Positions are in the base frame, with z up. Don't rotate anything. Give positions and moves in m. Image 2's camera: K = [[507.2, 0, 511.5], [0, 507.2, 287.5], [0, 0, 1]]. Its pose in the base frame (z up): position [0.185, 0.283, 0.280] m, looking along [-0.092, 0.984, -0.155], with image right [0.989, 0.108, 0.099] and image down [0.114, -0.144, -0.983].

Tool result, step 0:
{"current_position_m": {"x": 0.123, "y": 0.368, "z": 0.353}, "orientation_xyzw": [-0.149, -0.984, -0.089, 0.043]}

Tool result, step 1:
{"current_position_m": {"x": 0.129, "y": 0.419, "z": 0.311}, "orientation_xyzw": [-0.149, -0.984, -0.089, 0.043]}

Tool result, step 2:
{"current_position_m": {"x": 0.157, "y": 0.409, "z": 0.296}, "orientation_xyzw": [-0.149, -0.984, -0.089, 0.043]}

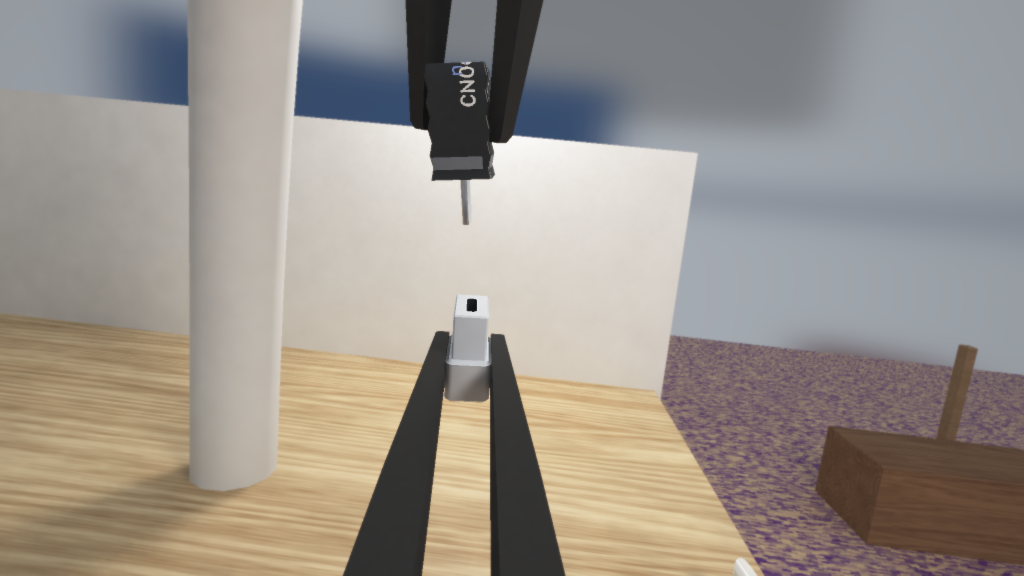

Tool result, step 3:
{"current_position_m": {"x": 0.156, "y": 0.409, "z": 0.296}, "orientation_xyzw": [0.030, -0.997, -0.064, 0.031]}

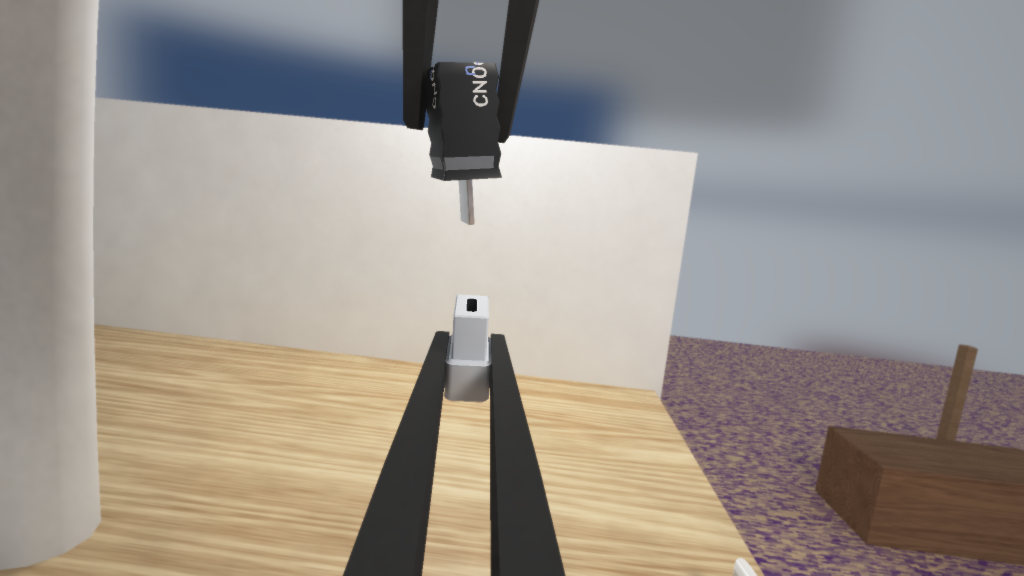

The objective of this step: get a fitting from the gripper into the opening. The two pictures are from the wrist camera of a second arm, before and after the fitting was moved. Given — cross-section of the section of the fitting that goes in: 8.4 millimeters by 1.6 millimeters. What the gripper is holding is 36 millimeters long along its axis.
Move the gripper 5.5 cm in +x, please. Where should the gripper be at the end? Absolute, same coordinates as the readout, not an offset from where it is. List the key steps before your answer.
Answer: Now at {"x": 0.156, "y": 0.409, "z": 0.296}
Move by {"x": 0.055, "y": 0.000, "z": 0.000}
x: 0.156 + 0.055 = 0.211
y: 0.409 + 0.000 = 0.409
z: 0.296 + 0.000 = 0.296
So: {"x": 0.211, "y": 0.409, "z": 0.296}
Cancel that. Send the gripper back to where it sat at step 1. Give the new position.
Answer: {"x": 0.129, "y": 0.419, "z": 0.311}
